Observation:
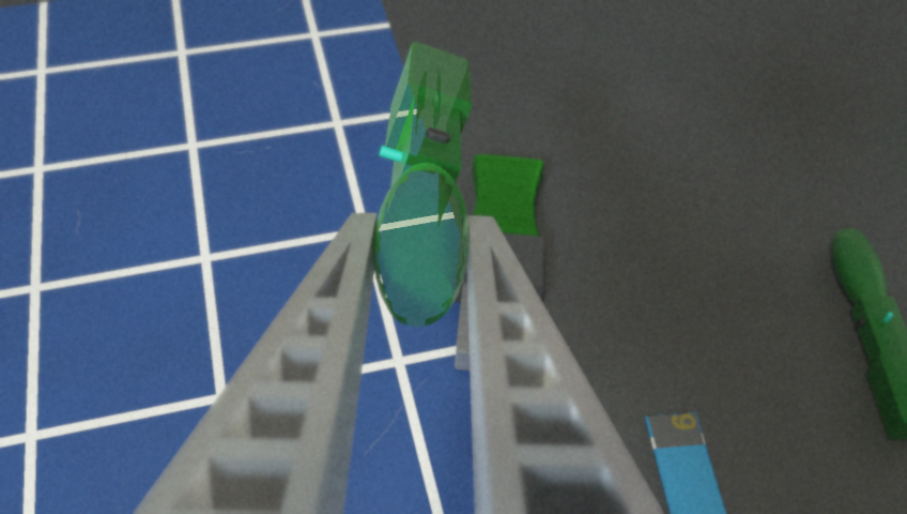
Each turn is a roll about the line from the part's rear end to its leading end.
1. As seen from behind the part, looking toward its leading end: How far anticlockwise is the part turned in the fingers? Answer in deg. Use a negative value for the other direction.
-18
